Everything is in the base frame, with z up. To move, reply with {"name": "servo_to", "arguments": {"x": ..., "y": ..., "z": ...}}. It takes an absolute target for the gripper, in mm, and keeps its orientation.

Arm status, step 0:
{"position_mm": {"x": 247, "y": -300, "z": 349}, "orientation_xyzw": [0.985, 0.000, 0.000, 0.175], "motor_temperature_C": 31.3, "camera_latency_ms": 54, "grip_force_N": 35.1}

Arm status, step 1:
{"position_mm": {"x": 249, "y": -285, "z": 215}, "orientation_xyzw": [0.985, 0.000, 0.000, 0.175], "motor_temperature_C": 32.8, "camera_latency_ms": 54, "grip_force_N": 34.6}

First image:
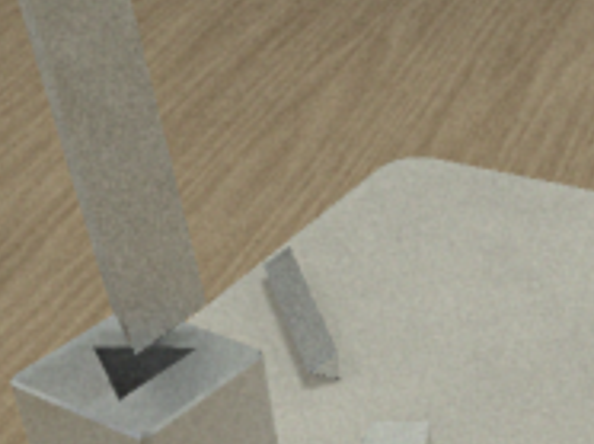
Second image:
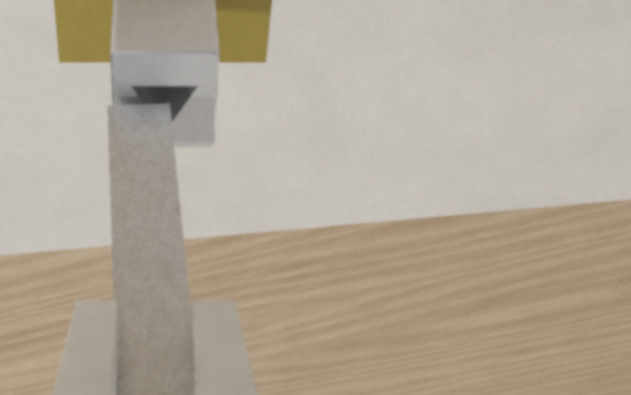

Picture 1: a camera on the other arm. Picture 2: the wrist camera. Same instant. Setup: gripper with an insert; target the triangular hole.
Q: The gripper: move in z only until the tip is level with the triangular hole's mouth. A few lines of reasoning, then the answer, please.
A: Now at {"x": 249, "y": -285, "z": 215}
Move by {"x": 0, "y": 0, "z": -2}
x: 249 + 0 = 249
y: -285 + 0 = -285
z: 215 - 2 = 213
Answer: {"name": "servo_to", "arguments": {"x": 249, "y": -285, "z": 213}}
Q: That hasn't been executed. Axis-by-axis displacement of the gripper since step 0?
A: {"x": 2, "y": 15, "z": -134}
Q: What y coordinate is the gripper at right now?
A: -285 mm
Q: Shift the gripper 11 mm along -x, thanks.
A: {"name": "servo_to", "arguments": {"x": 238, "y": -285, "z": 215}}
